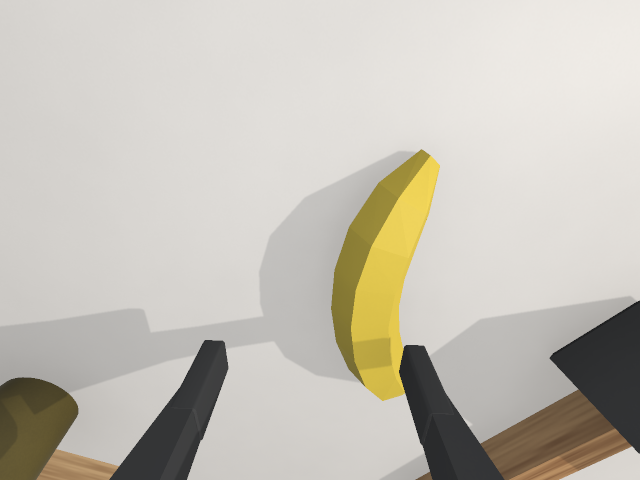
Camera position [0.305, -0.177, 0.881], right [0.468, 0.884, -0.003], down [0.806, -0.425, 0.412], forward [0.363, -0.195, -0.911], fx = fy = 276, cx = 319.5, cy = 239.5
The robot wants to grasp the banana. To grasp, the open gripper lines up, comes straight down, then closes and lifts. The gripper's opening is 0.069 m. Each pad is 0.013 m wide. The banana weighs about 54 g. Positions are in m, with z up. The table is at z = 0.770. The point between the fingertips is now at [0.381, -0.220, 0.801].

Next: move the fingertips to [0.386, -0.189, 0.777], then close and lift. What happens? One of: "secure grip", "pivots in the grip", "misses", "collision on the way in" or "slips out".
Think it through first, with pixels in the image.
Open fingertips: [303, 297] and [453, 301]
Their height above the table: 0.007 m
Way in: clear.
The fingers overlap it by 0.019 m from their tips.
Width at the pads: 0.031 m
Once gripped, the pads press on it about 5° from head-on.
Weight: about 54 g
Center of mass: [377, 305], 0.006 m horizontally from the middle of where it's gripped
The pads can hold that.
Answer: secure grip
